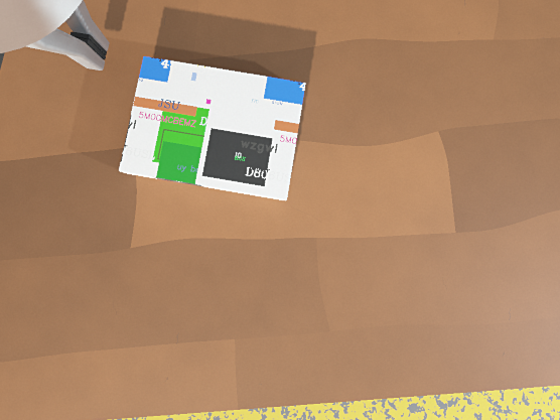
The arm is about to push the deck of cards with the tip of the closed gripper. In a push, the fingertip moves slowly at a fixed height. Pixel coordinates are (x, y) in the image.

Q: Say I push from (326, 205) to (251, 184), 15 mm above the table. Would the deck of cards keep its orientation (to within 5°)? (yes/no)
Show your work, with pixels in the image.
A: In the image, it goes mostly left.
The center of mass is at (215, 129).
The push's line passes below the center of mass.
Pushing left, below the center of mass, turns it clockwise.
Answer: no
